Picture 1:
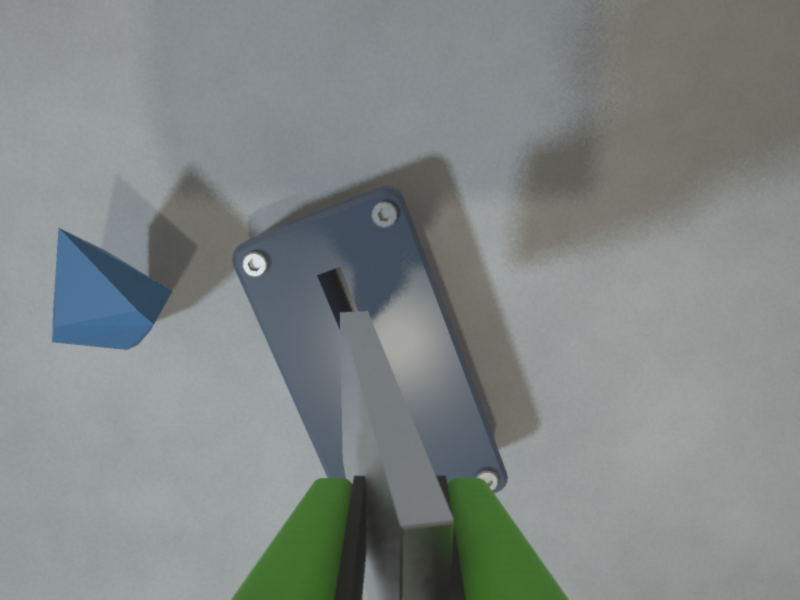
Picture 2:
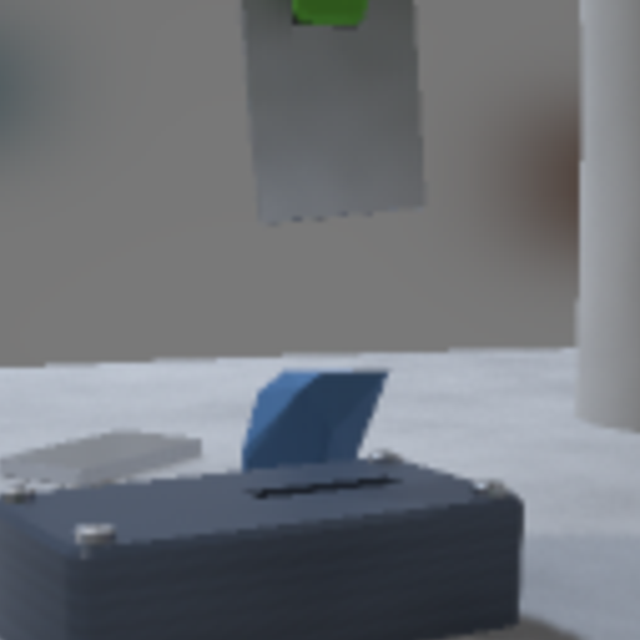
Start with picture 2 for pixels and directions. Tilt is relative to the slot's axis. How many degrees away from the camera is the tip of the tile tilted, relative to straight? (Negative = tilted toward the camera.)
11°
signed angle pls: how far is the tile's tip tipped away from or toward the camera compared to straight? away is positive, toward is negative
+11°
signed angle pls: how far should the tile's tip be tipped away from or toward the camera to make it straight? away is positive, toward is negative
-11°
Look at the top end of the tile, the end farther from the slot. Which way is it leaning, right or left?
Left
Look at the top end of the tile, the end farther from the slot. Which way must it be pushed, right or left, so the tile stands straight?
Right
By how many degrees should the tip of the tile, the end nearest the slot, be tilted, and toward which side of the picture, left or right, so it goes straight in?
4° to the left
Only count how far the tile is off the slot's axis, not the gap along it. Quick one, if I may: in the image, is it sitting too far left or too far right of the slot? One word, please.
right
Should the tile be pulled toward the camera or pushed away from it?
pushed
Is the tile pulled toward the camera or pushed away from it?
pulled
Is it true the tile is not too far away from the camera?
Yes
